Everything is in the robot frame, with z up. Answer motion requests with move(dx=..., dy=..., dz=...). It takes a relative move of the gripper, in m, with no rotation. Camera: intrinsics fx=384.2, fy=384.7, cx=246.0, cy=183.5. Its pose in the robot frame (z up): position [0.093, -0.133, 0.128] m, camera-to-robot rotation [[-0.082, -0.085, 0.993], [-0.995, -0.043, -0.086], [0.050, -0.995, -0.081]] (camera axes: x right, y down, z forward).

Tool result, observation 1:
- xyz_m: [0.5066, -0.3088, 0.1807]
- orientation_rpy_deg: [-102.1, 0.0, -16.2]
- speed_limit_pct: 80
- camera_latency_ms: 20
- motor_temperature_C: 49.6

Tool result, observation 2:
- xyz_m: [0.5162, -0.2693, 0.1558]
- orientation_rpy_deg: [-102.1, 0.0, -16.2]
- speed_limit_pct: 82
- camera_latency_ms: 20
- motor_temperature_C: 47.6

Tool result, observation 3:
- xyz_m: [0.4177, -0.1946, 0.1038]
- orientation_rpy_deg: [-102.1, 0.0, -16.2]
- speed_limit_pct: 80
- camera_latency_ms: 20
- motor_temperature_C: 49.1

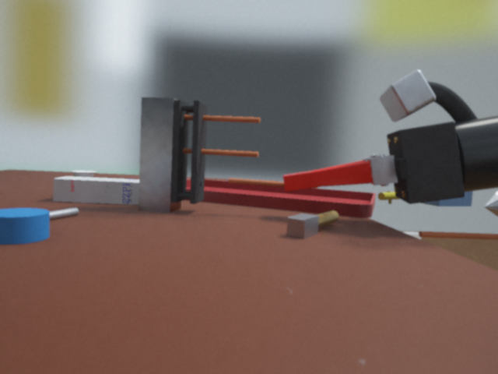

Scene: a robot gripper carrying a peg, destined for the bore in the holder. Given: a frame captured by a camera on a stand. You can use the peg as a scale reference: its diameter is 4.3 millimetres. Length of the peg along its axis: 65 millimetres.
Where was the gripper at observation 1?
[0.5066, -0.3088, 0.1807]
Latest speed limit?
80%
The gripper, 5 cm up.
move(dx=0.0000, dy=0.0000, dz=0.0500)
